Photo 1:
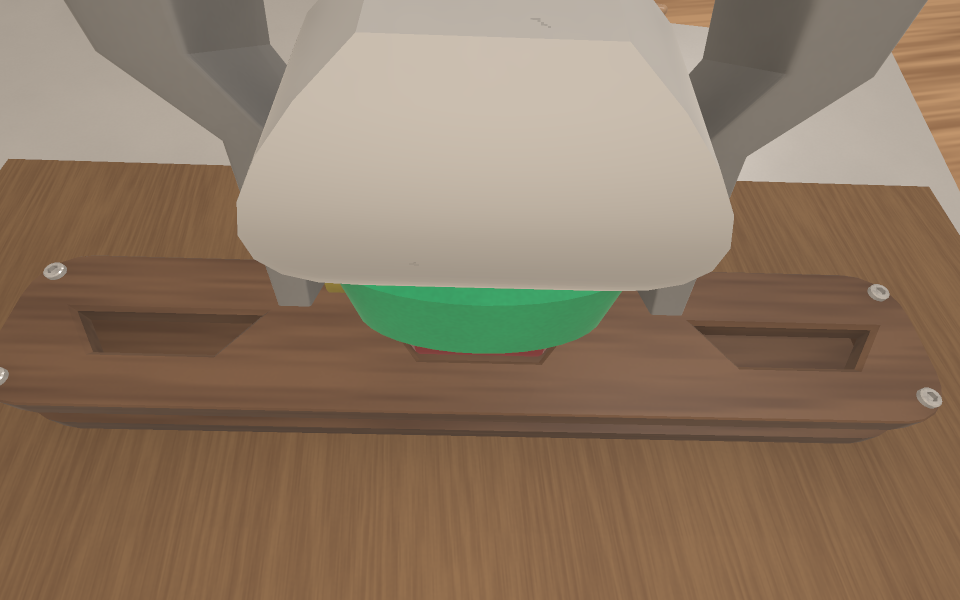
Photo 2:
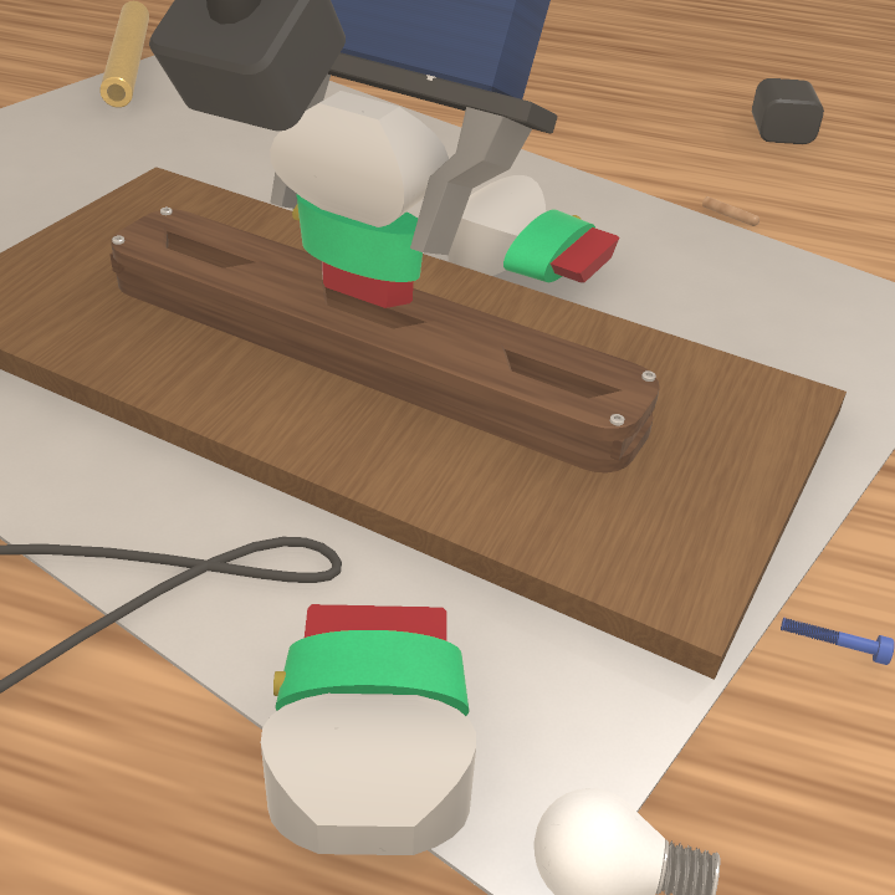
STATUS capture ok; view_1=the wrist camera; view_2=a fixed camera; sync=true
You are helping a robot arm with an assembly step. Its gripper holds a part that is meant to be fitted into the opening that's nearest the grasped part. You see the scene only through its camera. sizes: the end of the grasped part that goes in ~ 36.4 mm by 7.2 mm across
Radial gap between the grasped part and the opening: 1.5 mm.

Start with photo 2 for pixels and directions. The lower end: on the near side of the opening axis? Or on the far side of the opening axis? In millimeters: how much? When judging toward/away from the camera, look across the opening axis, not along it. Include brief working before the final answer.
Photo 2: lower end at [360, 292], opening at [368, 308]
Photo 1: lower end at [479, 339], opening at [479, 338]
Let g be the gap along the axis, d the offset away from photo 2's camera, and s the offset to the right in photo 2
s ≈ -2.5 mm
In photo 2 it looks 5.1 mm out along the axis: 0.84 g + 0.54 d = 5.1
In photo 1 it looks -0.1 mm across the axis (right is positive): -0.56 d + 0.83 s = -0.1
Solving: g = 8.3 mm, d = -3.5 mm
Final answer: Near side, 3.5 mm
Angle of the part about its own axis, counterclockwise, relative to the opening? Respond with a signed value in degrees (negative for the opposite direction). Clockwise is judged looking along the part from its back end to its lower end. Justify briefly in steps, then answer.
Across its lower end, its midline runs from [320, 279] to [402, 307]
Matched to the opening, that would run from [320, 279] to [402, 307]
So it's rolled about 0°
Final answer: 0
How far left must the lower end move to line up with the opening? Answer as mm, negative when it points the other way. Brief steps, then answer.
Lower end at [360, 292], opening at [368, 308]
Gap along the axis ≈ 8.4 mm
Pushed straight in, it lands at [360, 314]
Its miss has a component of 7.4 px left
Scale that way ≈ 2.92 px/mm
Offset = 7.4 / 2.92 = 2.5 mm
Final answer: -2.5
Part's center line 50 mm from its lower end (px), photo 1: [487, 146]
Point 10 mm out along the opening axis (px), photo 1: [480, 317]
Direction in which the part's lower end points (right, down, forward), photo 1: [-0.03, 0.50, 0.87]
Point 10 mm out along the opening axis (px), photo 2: [368, 283]
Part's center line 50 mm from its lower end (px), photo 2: [359, 153]
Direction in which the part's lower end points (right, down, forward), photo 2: [-0.04, 0.77, 0.64]
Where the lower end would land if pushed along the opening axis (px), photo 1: [478, 356]
